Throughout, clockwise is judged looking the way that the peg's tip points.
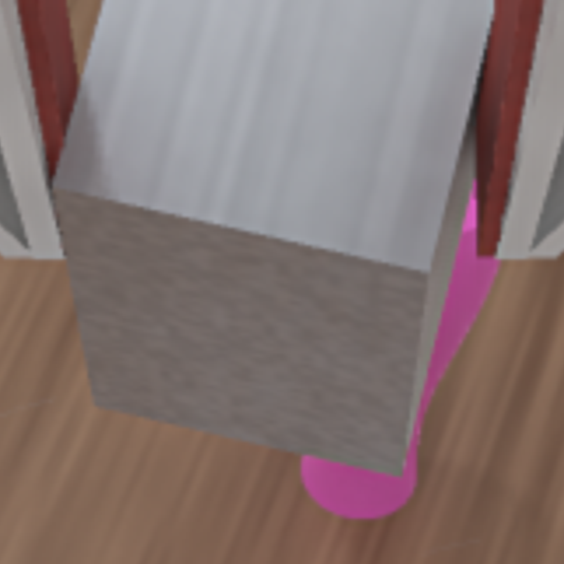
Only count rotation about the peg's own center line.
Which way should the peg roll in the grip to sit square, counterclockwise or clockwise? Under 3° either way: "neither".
Counterclockwise
